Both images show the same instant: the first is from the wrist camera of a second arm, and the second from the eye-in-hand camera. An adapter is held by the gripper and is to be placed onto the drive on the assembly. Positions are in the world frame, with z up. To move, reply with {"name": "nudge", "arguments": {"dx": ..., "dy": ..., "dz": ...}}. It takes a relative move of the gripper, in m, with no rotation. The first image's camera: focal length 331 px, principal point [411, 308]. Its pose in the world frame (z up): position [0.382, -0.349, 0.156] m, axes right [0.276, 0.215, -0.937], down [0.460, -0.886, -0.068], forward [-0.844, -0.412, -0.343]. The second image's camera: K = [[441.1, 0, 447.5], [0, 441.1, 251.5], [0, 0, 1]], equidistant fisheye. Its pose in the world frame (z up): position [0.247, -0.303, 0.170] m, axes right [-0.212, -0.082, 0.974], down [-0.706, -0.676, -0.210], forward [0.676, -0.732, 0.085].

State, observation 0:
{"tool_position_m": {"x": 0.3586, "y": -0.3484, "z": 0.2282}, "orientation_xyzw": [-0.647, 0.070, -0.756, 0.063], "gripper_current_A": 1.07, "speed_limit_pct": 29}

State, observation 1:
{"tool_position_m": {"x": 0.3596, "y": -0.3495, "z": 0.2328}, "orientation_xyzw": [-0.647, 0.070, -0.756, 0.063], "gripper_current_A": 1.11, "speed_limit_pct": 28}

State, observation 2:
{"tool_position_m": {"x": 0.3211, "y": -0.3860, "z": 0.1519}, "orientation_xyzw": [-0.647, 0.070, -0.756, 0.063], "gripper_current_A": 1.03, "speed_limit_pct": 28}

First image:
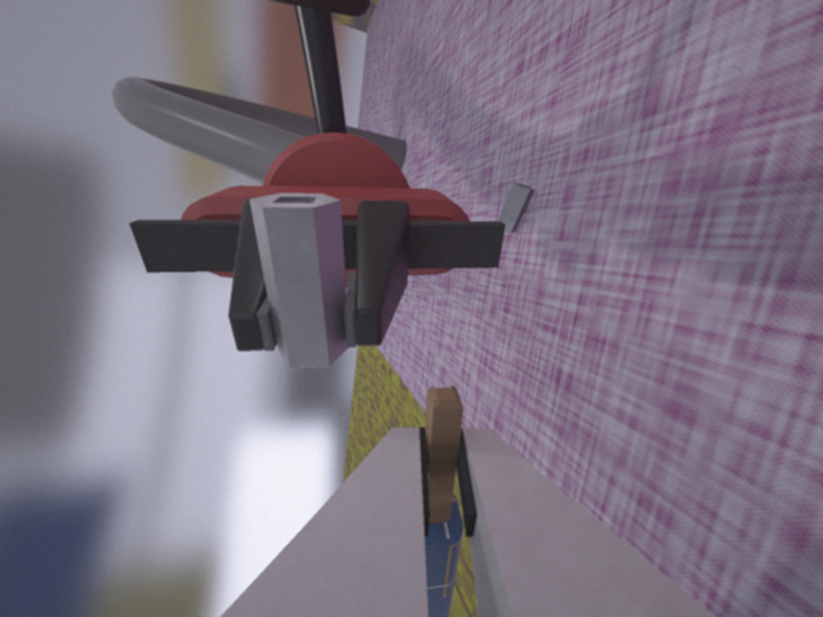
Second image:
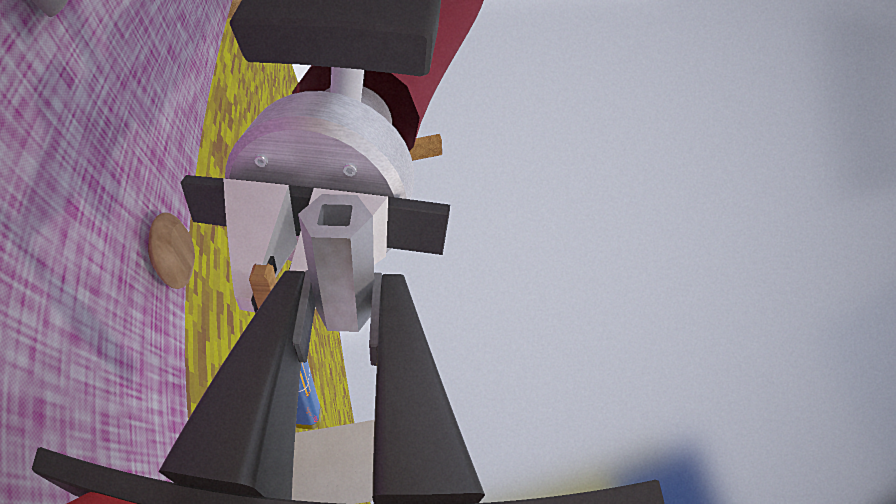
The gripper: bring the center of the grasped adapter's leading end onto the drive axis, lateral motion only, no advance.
{"name": "nudge", "arguments": {"dx": 0.0187, "dy": 0.0050, "dz": -0.0239}}
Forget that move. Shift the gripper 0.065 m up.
{"name": "nudge", "arguments": {"dx": 0.0000, "dy": 0.0000, "dz": 0.0650}}
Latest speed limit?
28%
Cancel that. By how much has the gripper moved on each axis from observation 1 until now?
{"x": -0.0385, "y": -0.0365, "z": -0.0809}
